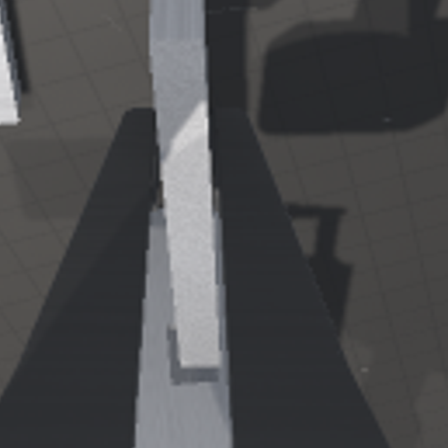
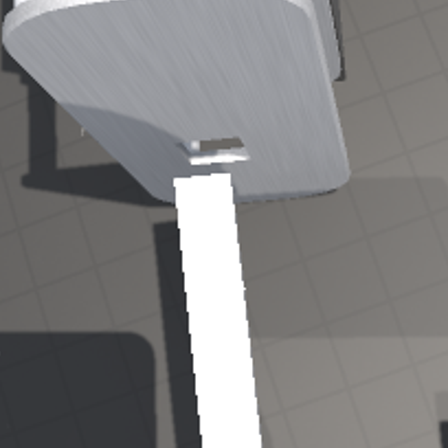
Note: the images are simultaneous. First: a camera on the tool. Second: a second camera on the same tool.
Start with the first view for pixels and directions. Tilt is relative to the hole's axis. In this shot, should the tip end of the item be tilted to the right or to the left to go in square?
It should be tilted to the left.

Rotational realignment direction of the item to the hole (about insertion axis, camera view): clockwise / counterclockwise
counterclockwise

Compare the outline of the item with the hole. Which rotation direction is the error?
Clockwise

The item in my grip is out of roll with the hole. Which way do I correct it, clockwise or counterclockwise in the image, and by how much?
Counterclockwise, by 6.3°.

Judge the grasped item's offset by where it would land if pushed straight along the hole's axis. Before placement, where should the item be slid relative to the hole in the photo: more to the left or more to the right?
It should be slid more to the left.
